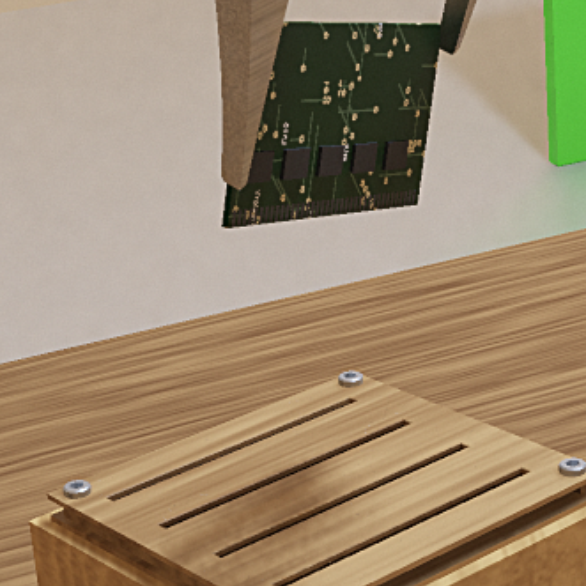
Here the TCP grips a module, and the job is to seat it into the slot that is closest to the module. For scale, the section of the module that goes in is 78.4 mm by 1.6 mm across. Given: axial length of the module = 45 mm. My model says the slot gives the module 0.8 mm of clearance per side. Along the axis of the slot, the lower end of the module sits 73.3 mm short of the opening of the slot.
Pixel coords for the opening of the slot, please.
(346, 497)
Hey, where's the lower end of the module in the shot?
(325, 215)
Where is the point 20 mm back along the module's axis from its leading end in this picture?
(337, 130)
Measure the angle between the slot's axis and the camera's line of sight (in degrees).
64
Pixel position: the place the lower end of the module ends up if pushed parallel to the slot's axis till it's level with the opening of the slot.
(347, 497)
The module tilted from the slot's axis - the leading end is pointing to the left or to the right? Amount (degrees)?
12° left
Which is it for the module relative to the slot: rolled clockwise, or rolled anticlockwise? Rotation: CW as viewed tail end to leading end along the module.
anticlockwise
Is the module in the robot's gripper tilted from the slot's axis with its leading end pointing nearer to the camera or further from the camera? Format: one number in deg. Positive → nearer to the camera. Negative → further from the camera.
9
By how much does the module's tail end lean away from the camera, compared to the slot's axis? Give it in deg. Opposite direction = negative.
9
